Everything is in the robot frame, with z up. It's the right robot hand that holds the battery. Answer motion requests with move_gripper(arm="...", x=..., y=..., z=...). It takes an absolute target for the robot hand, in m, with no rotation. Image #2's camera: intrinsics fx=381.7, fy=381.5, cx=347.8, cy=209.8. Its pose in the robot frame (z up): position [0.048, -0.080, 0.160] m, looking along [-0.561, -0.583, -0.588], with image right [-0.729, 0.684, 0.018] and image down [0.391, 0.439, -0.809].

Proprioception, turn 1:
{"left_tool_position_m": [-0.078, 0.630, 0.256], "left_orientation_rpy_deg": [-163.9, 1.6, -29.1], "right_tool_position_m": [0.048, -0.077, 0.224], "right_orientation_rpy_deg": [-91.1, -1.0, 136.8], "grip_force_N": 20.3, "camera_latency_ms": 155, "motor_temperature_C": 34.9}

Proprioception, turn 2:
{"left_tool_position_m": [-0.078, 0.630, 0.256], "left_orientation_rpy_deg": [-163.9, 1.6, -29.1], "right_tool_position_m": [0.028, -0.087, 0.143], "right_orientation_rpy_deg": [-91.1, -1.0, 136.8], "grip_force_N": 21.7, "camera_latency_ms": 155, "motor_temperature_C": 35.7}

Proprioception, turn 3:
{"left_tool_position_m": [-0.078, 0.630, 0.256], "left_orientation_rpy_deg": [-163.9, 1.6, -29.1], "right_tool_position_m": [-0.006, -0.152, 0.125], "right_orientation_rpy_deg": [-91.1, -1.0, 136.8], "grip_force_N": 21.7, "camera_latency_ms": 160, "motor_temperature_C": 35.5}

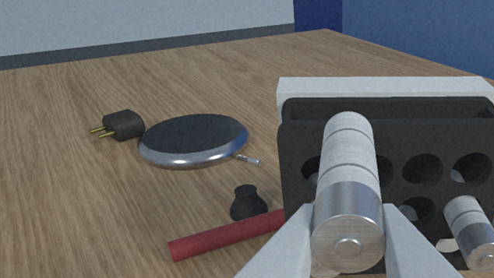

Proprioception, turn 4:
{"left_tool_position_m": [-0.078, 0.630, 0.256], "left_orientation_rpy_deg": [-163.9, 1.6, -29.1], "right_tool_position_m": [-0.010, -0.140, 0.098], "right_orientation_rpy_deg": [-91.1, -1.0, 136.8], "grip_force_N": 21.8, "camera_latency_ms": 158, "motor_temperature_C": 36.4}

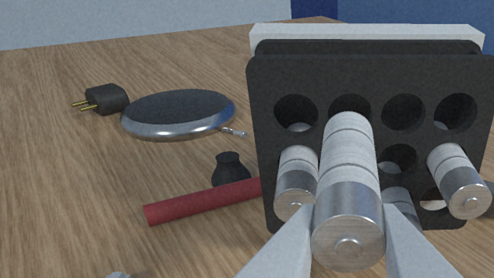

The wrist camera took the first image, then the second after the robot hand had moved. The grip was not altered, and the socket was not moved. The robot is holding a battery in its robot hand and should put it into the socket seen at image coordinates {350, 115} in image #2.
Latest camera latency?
158 ms
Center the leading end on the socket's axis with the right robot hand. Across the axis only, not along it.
move_gripper(arm="right", x=-0.012, y=-0.138, z=0.093)
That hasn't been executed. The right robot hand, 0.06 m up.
move_gripper(arm="right", x=-0.010, y=-0.140, z=0.158)
